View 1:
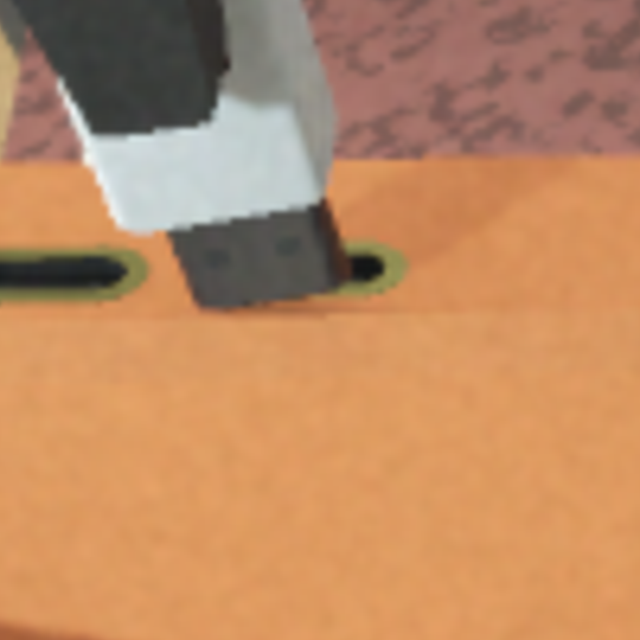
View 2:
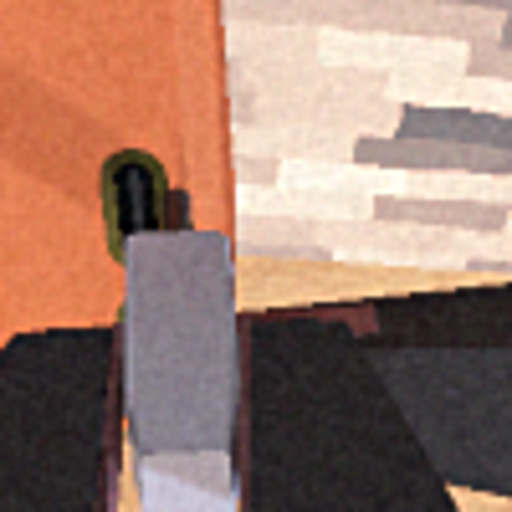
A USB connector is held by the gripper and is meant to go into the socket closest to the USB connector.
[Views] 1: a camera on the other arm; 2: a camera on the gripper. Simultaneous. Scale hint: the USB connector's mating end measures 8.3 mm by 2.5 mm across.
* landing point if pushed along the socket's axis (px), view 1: [276, 305]
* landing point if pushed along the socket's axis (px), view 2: [178, 220]
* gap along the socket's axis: 1 mm
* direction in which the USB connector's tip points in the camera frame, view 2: [-0.18, -0.67, 0.72]
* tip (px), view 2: [178, 225]

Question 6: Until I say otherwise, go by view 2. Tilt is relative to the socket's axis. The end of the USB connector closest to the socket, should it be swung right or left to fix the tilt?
It should be swung right.

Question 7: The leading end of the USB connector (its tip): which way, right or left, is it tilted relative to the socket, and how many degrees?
Left, 4°
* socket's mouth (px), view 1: [299, 270]

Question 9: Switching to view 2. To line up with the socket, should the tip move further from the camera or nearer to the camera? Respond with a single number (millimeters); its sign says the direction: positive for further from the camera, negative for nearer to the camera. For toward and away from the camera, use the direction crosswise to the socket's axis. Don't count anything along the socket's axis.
0
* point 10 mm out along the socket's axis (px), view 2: [130, 268]

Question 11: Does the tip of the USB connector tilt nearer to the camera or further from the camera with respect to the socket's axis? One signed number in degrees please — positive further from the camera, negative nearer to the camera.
-11

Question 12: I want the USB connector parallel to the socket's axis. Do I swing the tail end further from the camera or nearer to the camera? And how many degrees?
11° nearer
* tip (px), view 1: [274, 290]

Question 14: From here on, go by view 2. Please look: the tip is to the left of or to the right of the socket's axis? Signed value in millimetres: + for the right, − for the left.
3

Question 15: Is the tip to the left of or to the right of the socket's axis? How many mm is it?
3 mm right
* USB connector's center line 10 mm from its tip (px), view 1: [213, 124]
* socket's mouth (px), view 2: [137, 211]
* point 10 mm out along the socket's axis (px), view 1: [282, 100]

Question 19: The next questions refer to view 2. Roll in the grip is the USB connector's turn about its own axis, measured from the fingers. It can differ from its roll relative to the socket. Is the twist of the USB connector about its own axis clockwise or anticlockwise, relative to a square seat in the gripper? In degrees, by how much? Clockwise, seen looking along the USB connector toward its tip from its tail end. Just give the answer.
2° clockwise

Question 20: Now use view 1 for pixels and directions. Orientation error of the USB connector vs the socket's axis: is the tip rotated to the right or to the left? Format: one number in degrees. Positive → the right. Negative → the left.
11

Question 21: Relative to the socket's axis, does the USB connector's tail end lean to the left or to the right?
left

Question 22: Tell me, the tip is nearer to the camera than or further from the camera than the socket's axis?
nearer
